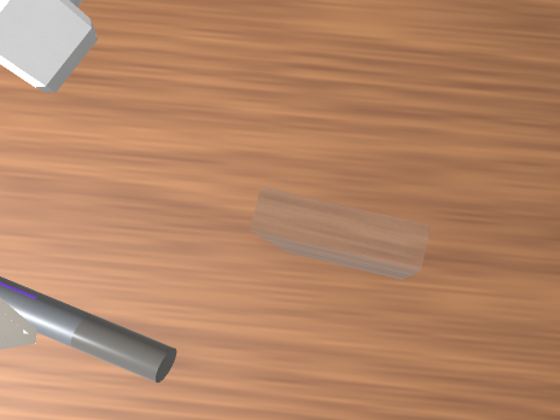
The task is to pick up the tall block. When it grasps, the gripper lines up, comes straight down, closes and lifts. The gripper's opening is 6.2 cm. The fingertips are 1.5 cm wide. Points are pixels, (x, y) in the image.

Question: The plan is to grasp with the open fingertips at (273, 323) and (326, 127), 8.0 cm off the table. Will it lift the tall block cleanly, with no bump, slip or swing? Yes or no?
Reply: No
